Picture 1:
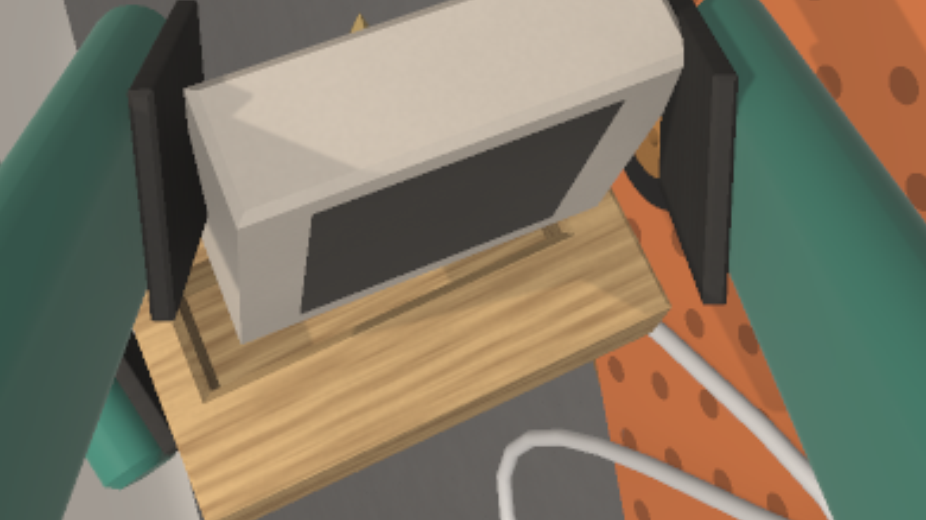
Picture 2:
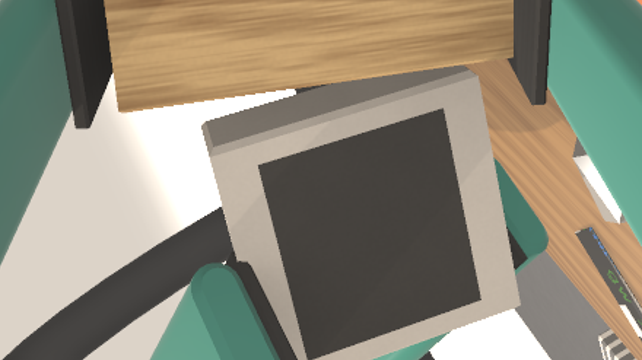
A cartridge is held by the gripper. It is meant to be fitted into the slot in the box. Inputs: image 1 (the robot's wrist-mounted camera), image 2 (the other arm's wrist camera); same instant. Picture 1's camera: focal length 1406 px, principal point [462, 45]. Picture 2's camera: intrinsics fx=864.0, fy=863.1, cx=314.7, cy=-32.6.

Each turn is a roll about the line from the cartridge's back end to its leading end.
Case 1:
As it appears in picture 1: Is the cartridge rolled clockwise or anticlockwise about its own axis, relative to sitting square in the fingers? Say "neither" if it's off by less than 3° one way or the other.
anticlockwise

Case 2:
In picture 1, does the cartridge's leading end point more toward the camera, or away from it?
away
